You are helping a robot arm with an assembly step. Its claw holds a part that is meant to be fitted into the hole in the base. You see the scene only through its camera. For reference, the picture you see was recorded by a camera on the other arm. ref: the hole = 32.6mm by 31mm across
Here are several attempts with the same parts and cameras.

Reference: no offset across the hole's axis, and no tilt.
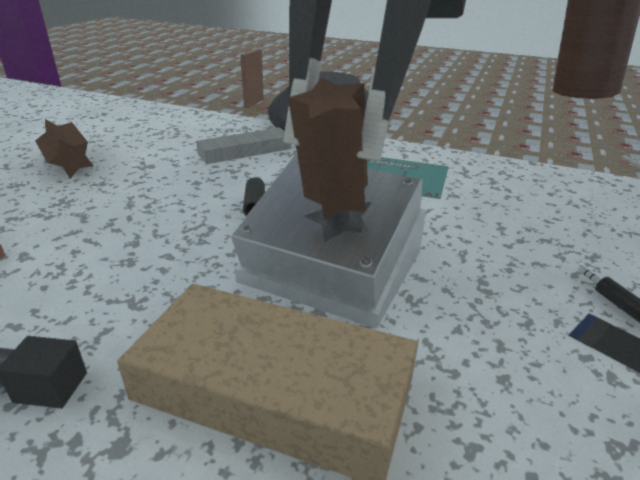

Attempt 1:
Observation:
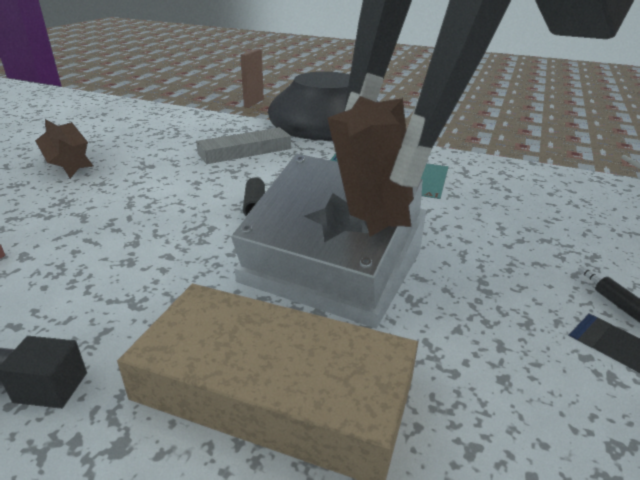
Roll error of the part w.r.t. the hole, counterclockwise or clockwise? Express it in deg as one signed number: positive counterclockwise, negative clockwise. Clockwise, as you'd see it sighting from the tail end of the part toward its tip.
-3
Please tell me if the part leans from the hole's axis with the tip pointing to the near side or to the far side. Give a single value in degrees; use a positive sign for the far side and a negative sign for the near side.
-3
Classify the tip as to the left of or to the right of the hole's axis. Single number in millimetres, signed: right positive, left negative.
+19
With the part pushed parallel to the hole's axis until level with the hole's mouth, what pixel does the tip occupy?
(384, 222)
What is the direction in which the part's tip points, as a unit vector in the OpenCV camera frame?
[0.21, 0.71, 0.67]

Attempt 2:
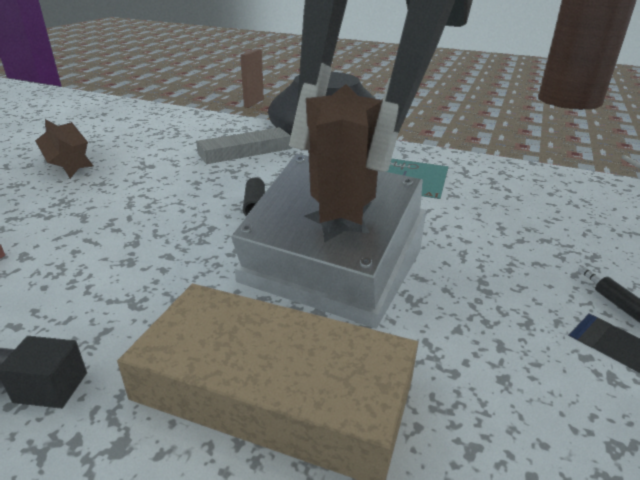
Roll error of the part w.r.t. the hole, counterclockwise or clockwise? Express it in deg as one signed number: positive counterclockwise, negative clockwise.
-16
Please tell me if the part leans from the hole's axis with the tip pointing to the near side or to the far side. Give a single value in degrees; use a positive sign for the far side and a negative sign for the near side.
+2
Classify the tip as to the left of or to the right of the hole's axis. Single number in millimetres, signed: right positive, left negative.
+1
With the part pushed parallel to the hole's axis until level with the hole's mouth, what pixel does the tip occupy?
(343, 219)
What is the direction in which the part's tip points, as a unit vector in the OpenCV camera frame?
[0.02, 0.67, 0.74]

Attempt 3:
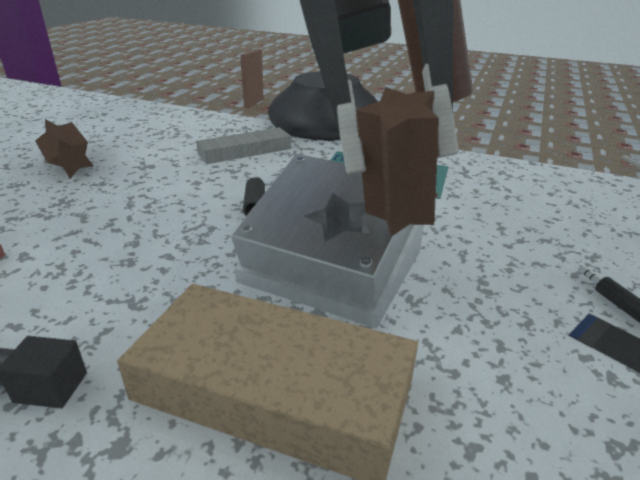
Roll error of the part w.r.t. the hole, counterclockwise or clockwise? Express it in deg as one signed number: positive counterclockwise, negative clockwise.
+3
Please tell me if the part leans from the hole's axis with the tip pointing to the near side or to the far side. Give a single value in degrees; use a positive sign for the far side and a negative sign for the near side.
-1
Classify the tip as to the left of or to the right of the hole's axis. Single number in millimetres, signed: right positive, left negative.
+27
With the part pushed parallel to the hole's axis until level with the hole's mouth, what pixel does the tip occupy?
(401, 231)
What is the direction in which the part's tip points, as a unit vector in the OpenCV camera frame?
[0.14, 0.70, 0.70]

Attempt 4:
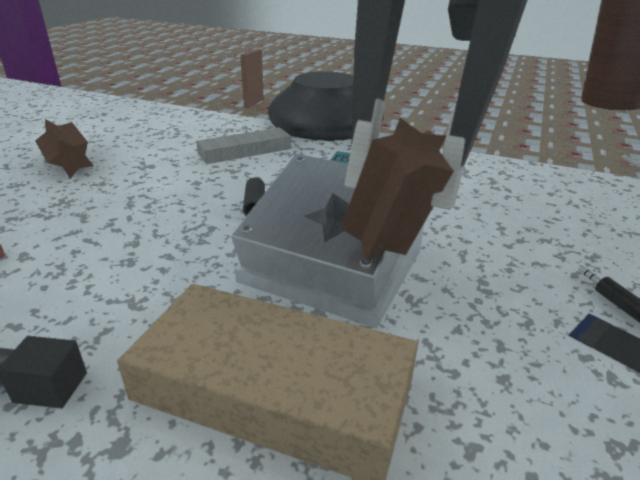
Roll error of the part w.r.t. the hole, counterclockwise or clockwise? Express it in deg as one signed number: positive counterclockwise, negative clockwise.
+6
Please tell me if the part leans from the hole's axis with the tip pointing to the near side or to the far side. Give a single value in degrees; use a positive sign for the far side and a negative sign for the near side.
+6
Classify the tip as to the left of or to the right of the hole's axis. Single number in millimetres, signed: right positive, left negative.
+15
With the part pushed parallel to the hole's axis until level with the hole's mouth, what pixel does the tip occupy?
(376, 242)
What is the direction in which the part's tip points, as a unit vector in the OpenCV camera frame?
[-0.19, 0.60, 0.78]

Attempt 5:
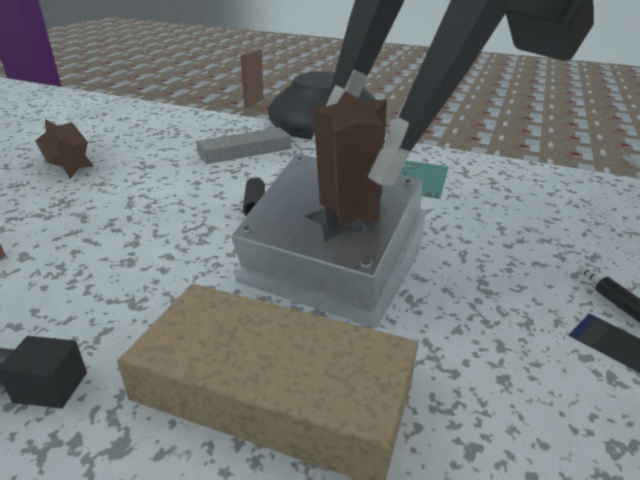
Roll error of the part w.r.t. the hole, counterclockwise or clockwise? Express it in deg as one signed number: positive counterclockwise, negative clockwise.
-1
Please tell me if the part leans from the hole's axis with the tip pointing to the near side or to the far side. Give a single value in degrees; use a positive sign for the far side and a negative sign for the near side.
+1
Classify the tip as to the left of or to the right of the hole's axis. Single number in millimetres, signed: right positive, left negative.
+6
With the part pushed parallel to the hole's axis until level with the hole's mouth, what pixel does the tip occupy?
(353, 212)
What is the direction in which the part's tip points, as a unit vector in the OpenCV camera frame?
[0.05, 0.68, 0.73]

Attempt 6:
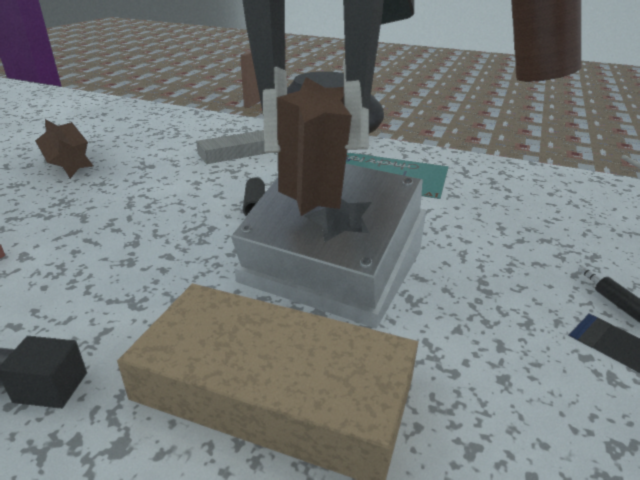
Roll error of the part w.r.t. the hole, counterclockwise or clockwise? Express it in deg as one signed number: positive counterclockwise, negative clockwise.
+7
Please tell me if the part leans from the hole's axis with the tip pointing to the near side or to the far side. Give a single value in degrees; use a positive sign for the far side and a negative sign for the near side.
+5
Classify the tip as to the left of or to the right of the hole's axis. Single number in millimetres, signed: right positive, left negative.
-11
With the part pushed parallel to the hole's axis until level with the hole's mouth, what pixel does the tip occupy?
(314, 209)
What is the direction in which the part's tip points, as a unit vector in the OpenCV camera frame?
[-0.06, 0.64, 0.77]

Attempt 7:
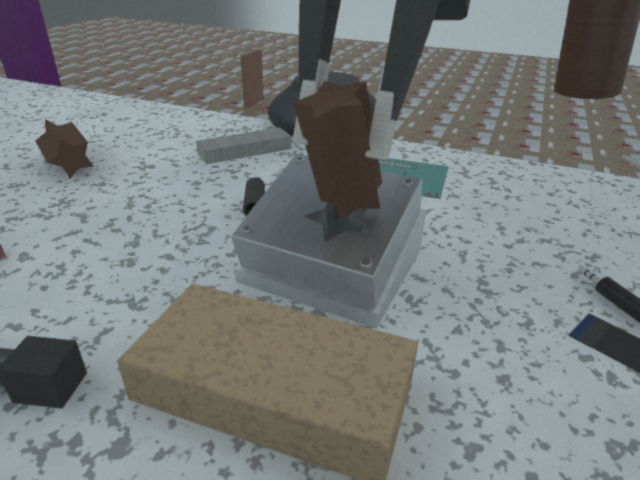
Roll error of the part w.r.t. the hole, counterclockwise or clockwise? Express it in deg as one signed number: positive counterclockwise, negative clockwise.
0
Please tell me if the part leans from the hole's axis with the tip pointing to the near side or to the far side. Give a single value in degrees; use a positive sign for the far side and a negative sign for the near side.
-3
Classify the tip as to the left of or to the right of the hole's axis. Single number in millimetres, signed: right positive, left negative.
+7
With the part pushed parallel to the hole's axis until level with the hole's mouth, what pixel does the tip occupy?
(354, 212)
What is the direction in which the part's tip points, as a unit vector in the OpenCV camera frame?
[0.21, 0.71, 0.67]
